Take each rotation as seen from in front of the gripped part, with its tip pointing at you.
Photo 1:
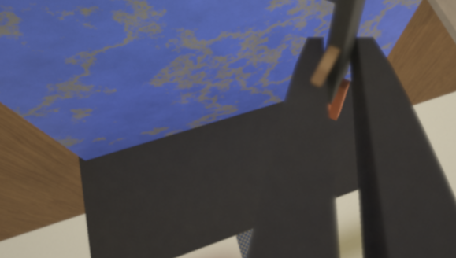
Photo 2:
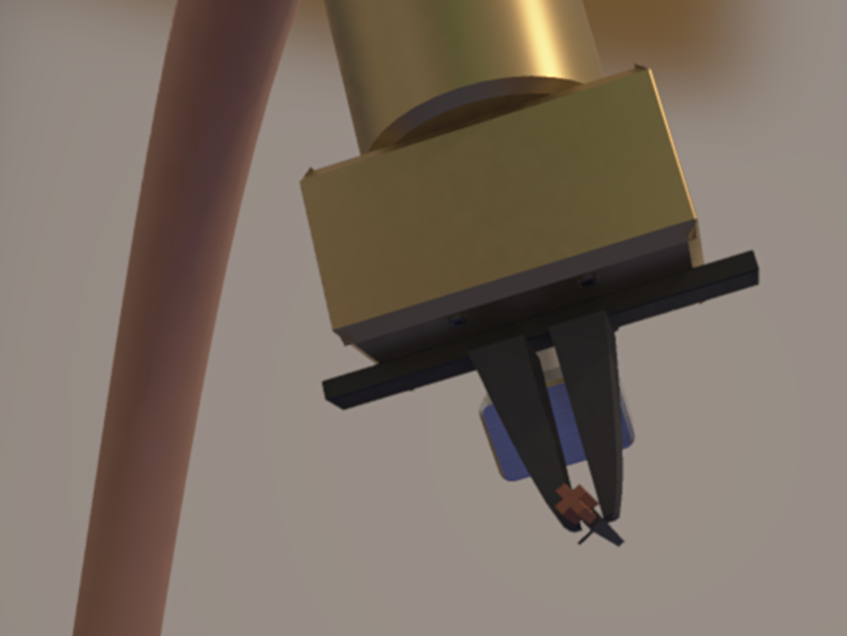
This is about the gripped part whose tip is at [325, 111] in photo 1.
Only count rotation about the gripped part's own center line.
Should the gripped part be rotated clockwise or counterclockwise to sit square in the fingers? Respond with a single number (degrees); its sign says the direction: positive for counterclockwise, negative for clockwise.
-27
